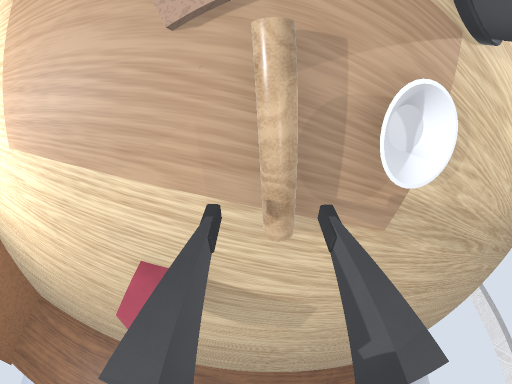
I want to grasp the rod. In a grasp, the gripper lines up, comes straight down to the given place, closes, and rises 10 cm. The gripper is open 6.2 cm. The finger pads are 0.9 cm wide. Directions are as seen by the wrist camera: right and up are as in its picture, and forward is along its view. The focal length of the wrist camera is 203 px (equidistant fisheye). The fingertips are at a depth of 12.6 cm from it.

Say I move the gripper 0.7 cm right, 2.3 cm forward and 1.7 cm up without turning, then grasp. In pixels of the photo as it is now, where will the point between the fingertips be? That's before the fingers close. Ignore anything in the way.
(277, 186)

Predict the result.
It's held firmly, and lifts cleanly.
